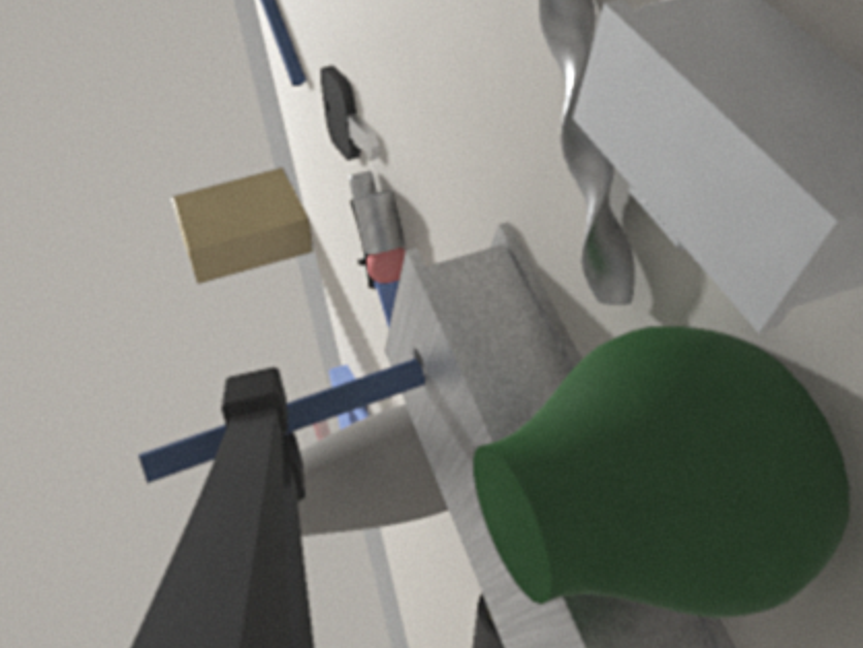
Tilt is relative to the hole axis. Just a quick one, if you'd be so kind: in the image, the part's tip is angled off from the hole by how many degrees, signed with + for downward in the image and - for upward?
-2.5°

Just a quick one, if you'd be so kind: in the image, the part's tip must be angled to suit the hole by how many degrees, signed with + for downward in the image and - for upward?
+2.5°

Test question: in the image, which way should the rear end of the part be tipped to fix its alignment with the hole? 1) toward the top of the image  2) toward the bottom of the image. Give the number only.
1

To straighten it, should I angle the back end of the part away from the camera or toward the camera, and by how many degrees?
Away from the camera, 5.6 degrees

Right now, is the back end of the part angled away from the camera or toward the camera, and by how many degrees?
Toward the camera, 5.6 degrees

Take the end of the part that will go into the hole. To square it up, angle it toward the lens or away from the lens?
Toward the lens

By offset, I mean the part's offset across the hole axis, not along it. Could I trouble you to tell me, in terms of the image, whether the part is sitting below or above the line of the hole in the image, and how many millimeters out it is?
Below, 1.5 mm

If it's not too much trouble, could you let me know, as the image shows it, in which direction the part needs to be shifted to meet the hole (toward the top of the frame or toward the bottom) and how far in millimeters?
Toward the top of the frame, 1.5 mm
